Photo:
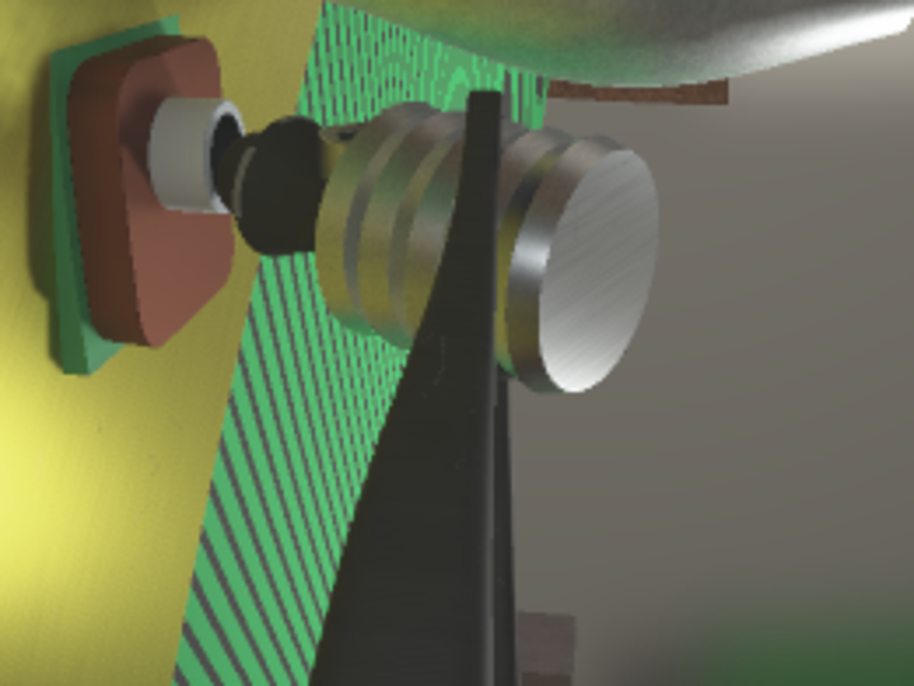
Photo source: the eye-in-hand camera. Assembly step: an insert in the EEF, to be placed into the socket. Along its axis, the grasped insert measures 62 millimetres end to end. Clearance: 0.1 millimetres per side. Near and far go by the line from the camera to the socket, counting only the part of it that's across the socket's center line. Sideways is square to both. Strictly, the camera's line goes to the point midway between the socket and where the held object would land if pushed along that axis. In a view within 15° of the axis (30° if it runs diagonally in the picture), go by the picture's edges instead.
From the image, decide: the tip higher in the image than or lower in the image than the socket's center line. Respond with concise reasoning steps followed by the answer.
Tip at (248, 174), socket at (227, 156)
Gap along the axis ≈ 4.3 mm
Pushed straight in, it lands at (222, 172)
Its miss has a component of 15.9 px down in the image
Scale that way ≈ 6.19 px/mm
Offset = 15.9 / 6.19 = 2.6 mm
Answer: Lower
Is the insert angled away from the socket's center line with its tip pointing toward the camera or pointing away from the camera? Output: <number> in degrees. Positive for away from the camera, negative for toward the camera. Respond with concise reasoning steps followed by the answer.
If it were straight, the insert would be seen about 70° from end-on
It's seen about 47° from end-on
Its tail end leans 70 - 47 = 23° toward the camera, so its tip points away from the camera
Answer: 23
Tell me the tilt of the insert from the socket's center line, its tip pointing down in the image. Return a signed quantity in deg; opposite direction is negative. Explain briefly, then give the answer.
Tip at (248, 174)
50 mm back along its center line: (523, 253)
If it were straight, that would be at (571, 180)
The difference has a component of 66.7 px down in the image
At about 6.96 px/mm, that's 66.7 / 6.96 = 9.6 mm
Its tail end leans asin(9.6 / 50) = 11° that way, so its tip points up in the image
Answer: -11
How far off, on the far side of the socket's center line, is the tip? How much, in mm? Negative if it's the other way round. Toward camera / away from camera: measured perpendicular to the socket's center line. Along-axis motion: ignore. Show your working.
Tip at (248, 174), socket at (227, 156)
Gap along the axis ≈ 4.3 mm
Pushed straight in, it lands at (222, 172)
Its miss has a component of 4.3 px toward the camera
Scale that way ≈ 2.29 px/mm
Offset = 4.3 / 2.29 = 1.9 mm
Answer: -1.9
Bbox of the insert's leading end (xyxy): [216, 132, 277, 214]
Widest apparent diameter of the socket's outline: 89 px
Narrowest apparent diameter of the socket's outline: 33 px
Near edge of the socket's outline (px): (210, 155)
